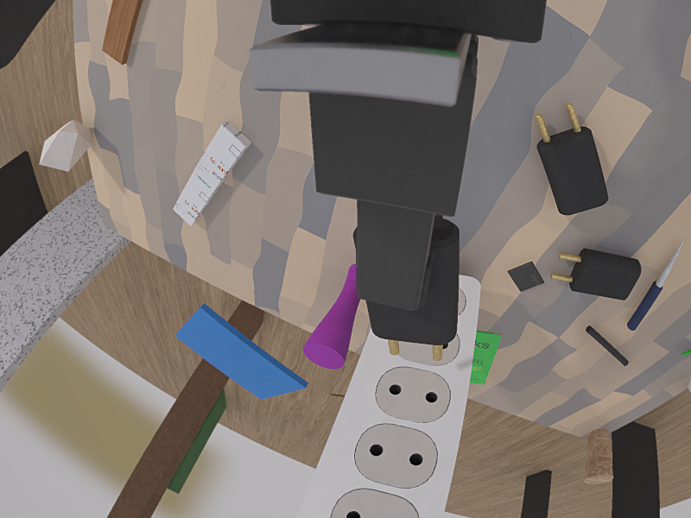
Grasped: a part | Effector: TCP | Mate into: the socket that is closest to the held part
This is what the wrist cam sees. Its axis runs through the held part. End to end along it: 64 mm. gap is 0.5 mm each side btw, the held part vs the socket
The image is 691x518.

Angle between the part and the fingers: 11 deg
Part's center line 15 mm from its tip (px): (414, 332)
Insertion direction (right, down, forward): [0.06, 0.75, 0.66]
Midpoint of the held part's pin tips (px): (415, 355)
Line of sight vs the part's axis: 38 deg
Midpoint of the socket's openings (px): (413, 393)
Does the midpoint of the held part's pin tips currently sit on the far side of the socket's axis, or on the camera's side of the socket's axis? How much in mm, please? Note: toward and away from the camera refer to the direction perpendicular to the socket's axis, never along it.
0.1 mm to the far side
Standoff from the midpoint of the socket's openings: 35.3 mm
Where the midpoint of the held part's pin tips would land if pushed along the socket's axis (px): (410, 393)
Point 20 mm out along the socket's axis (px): (416, 373)
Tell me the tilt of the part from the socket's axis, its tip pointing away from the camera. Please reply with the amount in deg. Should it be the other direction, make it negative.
-3
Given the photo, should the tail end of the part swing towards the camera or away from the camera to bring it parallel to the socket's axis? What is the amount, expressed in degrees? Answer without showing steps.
3 deg towards
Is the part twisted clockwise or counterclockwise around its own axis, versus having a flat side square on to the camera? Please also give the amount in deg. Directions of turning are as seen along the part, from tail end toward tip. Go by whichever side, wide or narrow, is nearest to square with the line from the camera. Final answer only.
15 deg clockwise
